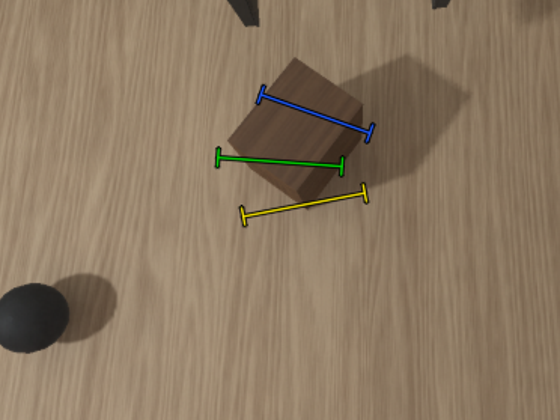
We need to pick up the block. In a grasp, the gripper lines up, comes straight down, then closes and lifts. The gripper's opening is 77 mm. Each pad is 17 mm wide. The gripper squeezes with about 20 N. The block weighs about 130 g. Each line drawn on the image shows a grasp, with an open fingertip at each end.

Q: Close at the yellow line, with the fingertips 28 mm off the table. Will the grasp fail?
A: Yes
